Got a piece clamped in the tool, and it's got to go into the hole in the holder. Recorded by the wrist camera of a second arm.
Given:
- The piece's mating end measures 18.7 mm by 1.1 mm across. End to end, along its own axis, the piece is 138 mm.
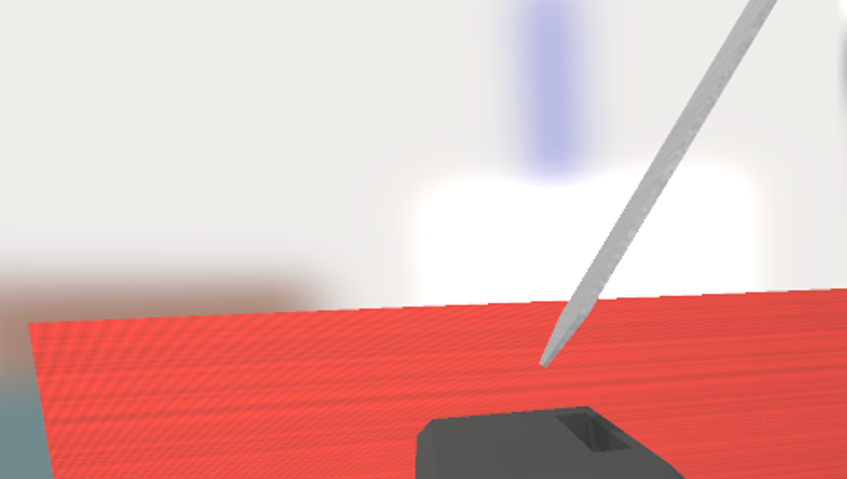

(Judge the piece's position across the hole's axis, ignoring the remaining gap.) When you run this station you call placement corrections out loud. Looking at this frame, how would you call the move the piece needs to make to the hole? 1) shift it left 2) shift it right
2
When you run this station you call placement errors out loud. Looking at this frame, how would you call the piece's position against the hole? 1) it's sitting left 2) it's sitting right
1
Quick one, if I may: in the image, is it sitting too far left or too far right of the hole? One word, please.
left
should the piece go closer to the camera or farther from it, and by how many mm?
closer to the camera, 8.5 mm
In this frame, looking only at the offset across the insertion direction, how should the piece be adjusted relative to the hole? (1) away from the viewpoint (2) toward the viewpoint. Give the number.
2
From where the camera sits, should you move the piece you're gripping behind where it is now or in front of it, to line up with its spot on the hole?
In front
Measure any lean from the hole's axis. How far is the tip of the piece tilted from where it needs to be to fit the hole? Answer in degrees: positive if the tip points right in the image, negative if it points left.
-34°
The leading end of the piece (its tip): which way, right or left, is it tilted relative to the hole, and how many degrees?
Left, 34°
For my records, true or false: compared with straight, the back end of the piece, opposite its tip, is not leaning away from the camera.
False
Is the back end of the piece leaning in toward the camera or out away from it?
away
